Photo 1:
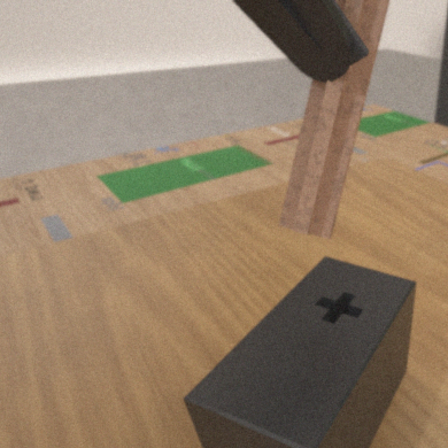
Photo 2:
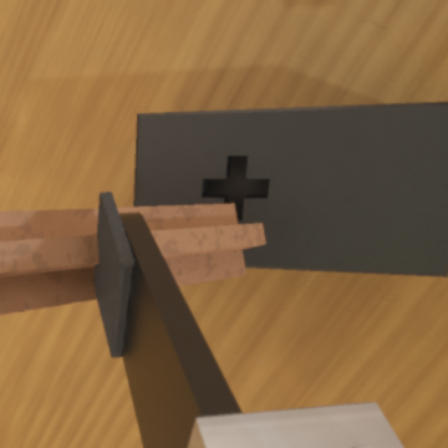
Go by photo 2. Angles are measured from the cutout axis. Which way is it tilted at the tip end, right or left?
right
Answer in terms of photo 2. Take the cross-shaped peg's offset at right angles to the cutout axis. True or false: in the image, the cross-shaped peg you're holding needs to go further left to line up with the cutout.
True
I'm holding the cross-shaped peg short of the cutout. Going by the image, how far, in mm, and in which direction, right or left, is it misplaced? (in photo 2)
1 mm, right
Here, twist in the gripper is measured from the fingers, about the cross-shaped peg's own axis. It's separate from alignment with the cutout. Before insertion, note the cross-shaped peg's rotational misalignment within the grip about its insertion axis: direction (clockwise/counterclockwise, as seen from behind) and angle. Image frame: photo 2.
Counterclockwise, 9°
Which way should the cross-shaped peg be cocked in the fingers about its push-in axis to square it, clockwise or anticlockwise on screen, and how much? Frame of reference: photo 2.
clockwise, 9°
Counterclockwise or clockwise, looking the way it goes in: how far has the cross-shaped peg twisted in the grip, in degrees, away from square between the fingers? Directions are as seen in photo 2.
counterclockwise, 9 degrees
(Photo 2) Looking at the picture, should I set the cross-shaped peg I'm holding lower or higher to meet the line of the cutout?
higher
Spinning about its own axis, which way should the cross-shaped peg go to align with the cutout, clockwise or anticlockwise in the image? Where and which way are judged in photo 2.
It should go clockwise.
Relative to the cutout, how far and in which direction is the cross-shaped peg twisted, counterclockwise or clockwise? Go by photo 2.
It's twisted 17° counterclockwise.
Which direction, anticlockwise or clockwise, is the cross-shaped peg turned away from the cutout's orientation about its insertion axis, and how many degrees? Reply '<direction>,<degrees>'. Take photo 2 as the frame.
anticlockwise,17
